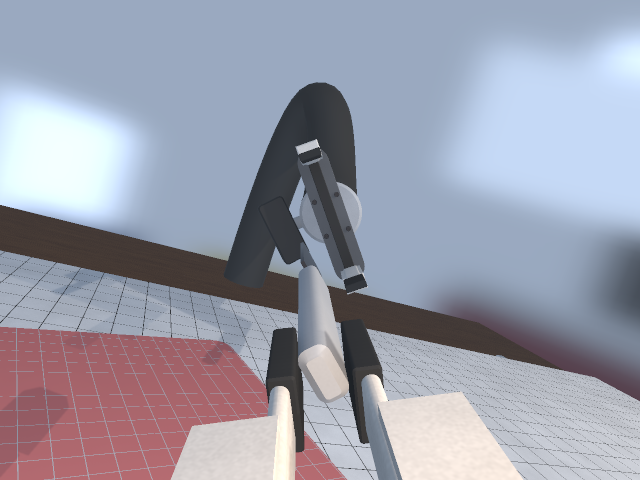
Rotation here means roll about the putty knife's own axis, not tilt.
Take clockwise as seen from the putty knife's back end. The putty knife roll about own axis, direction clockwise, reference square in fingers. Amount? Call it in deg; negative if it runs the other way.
-22

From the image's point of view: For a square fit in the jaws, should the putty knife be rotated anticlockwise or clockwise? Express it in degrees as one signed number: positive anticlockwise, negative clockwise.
-22
